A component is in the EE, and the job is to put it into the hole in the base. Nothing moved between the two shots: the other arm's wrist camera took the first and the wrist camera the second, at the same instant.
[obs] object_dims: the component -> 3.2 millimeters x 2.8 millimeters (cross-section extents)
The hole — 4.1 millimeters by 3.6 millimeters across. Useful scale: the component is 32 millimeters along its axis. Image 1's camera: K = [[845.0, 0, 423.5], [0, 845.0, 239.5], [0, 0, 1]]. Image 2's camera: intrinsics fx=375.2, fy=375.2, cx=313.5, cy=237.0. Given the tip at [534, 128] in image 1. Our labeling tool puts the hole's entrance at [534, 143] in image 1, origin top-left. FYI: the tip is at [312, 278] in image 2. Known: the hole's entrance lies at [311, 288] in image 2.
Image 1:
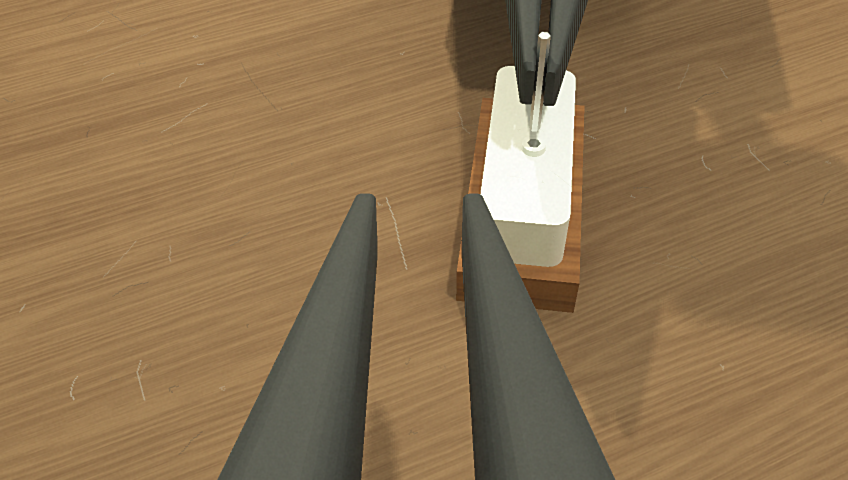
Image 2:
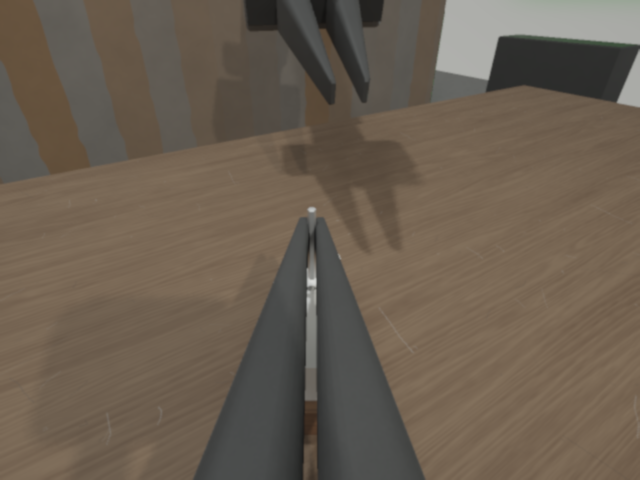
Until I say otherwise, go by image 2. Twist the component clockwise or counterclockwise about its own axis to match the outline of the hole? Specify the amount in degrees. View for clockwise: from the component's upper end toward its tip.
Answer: Hard to tell from this view: somewhere between 15° clockwise and 17° counterclockwise. I'd look again from closer, or from another side.
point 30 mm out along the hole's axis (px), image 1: [543, 60]
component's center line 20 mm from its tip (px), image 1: [540, 73]
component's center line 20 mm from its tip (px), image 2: [311, 237]
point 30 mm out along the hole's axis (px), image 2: [310, 227]
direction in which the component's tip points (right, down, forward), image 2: [0.00, 0.84, 0.55]
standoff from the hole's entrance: 5.6 mm
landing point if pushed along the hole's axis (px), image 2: [312, 288]
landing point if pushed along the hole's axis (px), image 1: [532, 143]
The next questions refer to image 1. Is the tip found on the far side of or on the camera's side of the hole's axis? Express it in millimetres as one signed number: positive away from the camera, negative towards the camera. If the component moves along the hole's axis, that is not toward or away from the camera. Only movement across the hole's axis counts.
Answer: 0.0
